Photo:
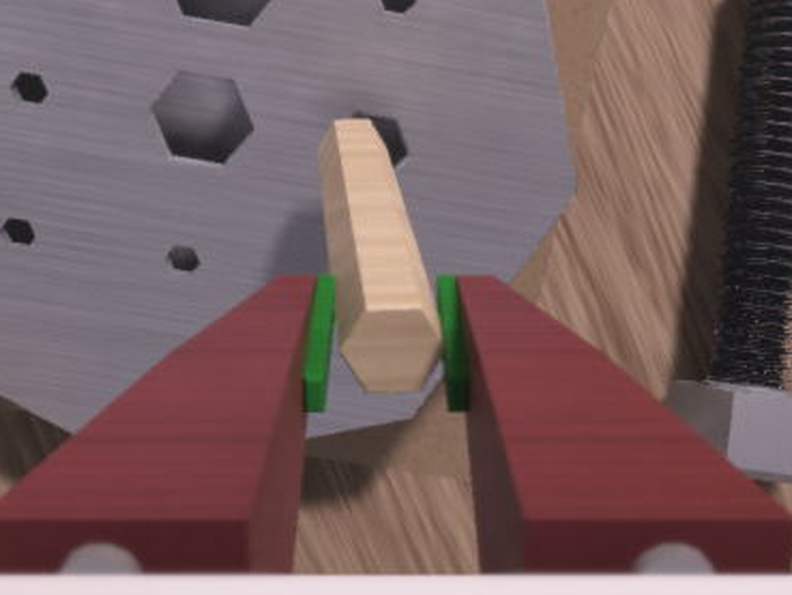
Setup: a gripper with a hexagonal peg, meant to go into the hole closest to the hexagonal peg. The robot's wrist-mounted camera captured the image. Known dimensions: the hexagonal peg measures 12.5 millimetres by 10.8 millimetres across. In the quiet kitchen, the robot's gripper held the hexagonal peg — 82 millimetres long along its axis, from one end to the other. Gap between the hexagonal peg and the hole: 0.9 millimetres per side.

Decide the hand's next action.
Swing the hexagonal peg's rear end 5.1 degrees left, pivoting on its leading end. Twist it 10.3 degrees clockwise, as seen from its rear end. Move the hexagonal peg 3 mm right and 3 mm away from the camera. Then guide it straight in.
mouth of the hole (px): [370, 149]
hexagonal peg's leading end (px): [351, 148]
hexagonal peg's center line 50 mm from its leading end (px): [373, 249]
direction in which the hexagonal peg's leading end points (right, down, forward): [-0.09, -0.34, 0.94]
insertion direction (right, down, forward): [0.00, -0.32, 0.95]
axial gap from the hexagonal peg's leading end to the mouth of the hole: 11 mm
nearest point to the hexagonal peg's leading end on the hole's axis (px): [369, 165]
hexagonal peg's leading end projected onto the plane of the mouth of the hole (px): [353, 132]
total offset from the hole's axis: 5 mm
